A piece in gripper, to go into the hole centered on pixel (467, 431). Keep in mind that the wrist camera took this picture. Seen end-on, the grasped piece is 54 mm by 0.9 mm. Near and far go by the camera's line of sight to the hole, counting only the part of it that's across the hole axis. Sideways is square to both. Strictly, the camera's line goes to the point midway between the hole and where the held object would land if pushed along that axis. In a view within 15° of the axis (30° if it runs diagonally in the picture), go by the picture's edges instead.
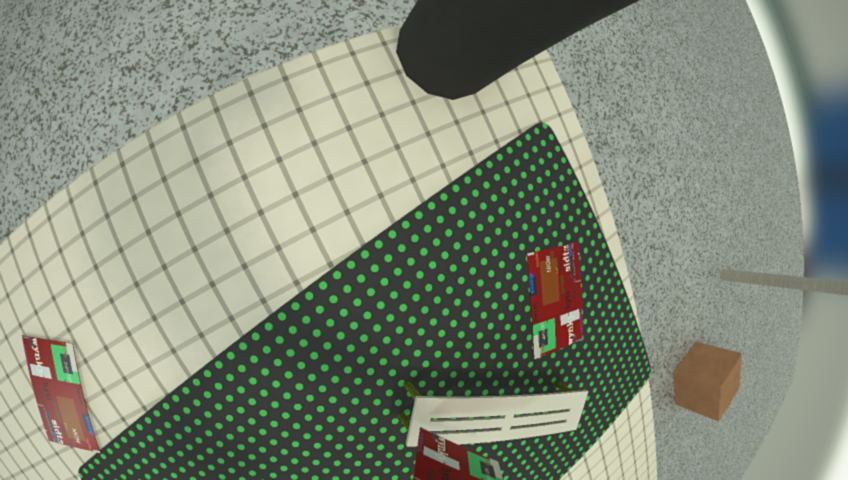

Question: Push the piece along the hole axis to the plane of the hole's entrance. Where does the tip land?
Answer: (448, 432)
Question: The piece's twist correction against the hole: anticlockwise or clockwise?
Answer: The twist correction is anticlockwise.
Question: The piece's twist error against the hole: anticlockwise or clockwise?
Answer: The twist error is clockwise.
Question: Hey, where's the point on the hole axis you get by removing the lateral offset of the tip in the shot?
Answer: (478, 443)
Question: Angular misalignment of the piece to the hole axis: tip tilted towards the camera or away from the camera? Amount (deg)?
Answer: Away, 17.5 degrees
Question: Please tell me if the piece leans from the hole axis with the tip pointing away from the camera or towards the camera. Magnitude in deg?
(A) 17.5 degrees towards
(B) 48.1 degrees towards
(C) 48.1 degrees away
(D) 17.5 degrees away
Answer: D
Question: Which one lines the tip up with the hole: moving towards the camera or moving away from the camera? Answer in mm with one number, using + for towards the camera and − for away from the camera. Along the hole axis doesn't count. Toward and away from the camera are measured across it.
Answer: -9
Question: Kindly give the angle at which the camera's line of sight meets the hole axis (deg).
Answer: 41.9 degrees
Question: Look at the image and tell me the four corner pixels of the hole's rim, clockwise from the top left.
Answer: (428, 431), (502, 427), (501, 430), (427, 434)
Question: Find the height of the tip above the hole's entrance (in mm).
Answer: 17 mm
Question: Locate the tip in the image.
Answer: (459, 445)
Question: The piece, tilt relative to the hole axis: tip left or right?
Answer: Right
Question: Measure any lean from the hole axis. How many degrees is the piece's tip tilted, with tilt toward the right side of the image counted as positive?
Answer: 15.7°
